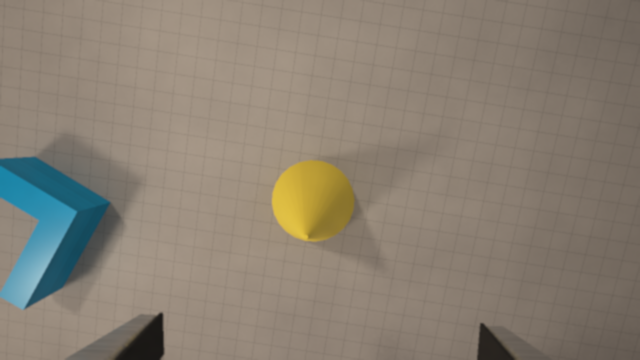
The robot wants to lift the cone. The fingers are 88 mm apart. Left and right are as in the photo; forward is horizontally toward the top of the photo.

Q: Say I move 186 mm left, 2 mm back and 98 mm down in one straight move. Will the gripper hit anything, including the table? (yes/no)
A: no
